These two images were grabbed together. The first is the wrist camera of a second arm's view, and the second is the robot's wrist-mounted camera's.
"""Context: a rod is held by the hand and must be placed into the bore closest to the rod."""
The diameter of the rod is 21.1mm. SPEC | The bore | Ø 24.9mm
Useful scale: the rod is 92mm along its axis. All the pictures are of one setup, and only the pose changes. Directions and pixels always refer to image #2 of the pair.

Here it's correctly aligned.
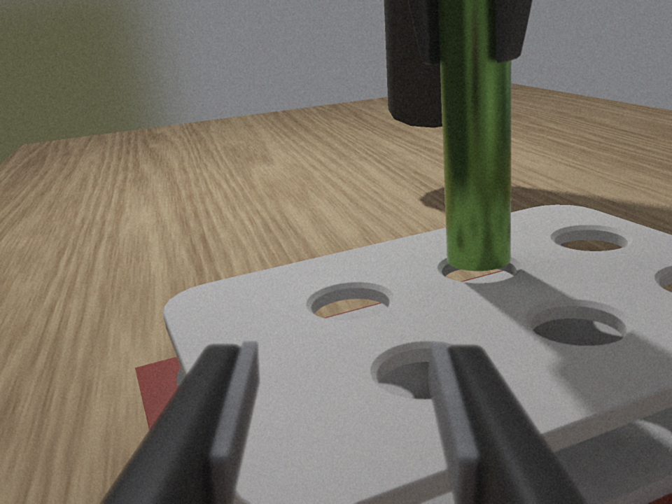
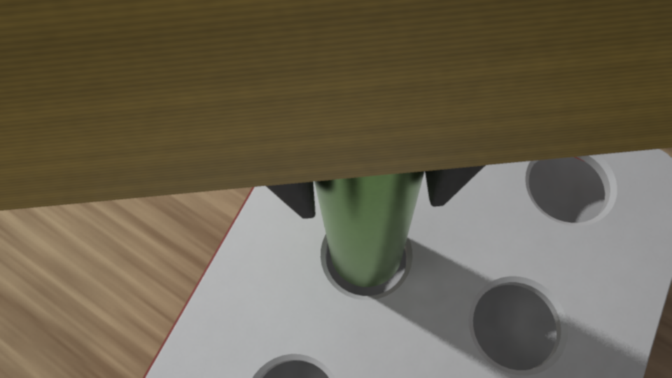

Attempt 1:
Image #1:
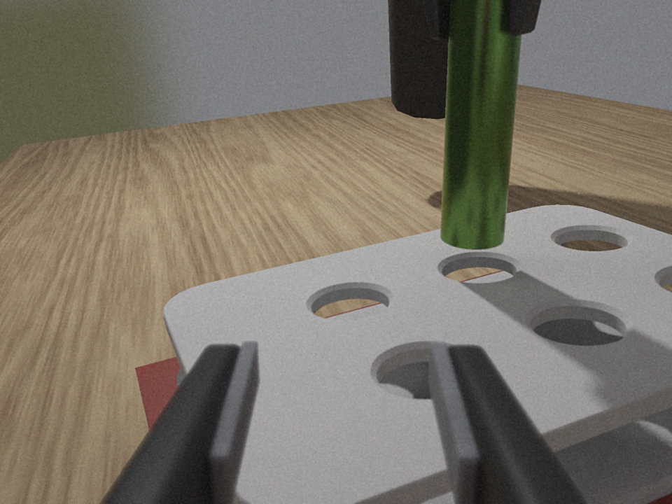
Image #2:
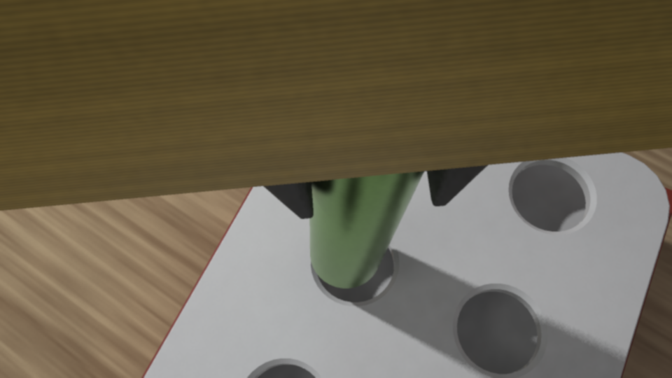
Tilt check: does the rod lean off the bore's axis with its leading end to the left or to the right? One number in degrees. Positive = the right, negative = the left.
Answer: -5

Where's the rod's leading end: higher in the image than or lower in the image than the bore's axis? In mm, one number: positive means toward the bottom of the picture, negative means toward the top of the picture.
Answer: 0

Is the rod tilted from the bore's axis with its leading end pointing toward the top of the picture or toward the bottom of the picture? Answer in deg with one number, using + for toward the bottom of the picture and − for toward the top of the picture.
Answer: 0
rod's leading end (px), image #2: (345, 253)
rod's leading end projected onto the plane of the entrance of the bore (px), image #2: (346, 260)
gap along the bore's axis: 10 mm

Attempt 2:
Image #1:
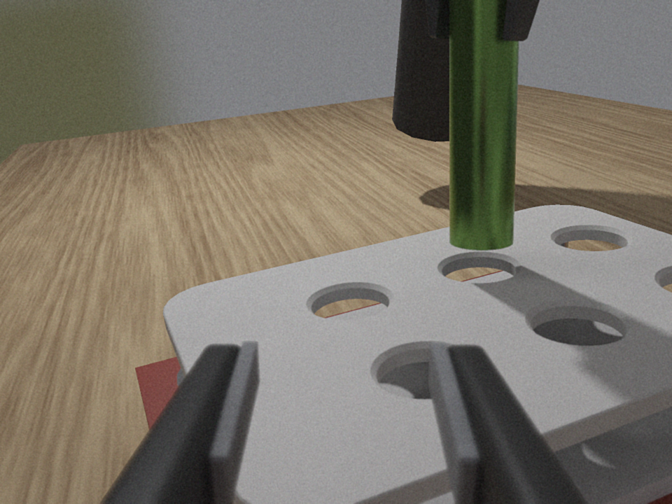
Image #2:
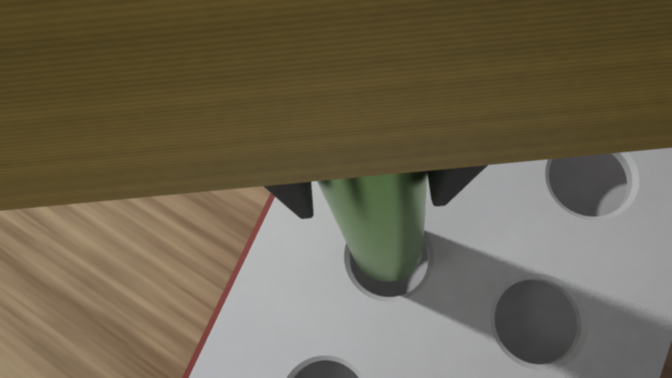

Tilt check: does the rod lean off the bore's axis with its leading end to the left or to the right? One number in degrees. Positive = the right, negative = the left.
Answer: 1

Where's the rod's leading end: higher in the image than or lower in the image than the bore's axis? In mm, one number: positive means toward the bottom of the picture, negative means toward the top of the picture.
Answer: -2

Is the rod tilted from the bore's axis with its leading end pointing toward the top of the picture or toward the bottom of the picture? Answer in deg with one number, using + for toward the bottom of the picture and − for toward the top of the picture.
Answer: 5
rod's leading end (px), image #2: (387, 246)
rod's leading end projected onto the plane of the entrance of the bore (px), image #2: (387, 249)
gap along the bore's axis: 8 mm

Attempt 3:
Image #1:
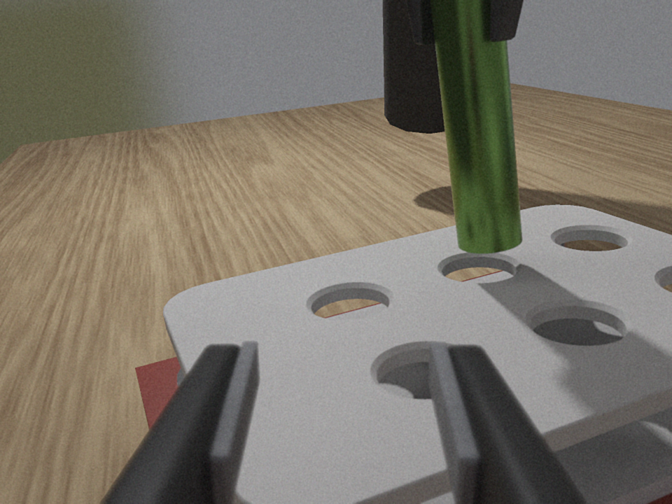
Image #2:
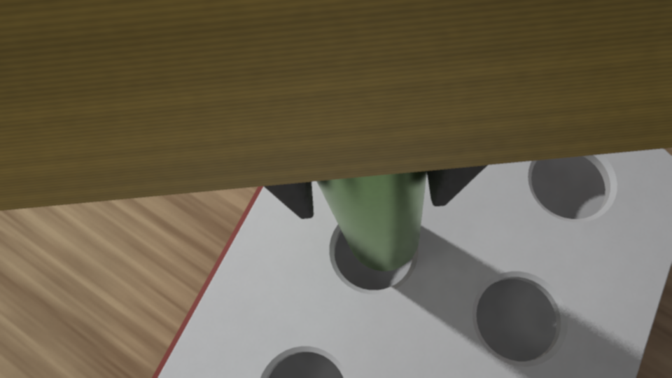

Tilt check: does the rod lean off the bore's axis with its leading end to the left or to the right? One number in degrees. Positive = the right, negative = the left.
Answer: 4

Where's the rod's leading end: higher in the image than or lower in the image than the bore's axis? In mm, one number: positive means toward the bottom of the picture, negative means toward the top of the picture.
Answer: -2

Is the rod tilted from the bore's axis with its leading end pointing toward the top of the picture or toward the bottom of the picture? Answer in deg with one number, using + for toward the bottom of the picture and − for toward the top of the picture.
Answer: -2
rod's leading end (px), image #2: (383, 235)
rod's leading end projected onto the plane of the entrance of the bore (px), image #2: (382, 242)
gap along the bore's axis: 9 mm
